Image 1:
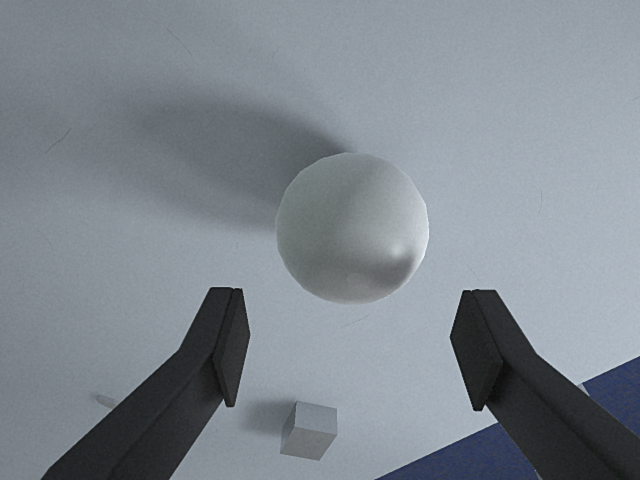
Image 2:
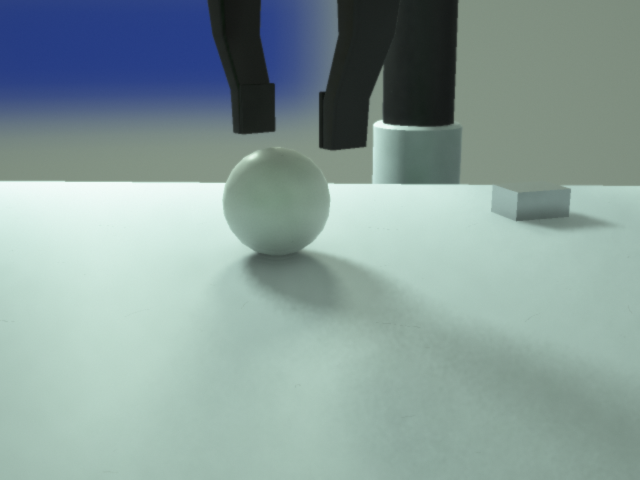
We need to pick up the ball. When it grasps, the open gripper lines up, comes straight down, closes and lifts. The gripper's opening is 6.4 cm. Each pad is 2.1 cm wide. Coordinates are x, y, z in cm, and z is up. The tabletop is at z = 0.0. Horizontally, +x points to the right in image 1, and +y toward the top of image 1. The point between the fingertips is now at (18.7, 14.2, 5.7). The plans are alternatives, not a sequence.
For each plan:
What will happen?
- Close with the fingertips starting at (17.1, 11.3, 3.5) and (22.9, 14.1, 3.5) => It slips out as the fingers close.
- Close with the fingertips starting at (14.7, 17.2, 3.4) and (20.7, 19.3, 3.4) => It slips out as the fingers close.
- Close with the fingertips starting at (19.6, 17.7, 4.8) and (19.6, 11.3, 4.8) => It slips out of the fingers as they lift.
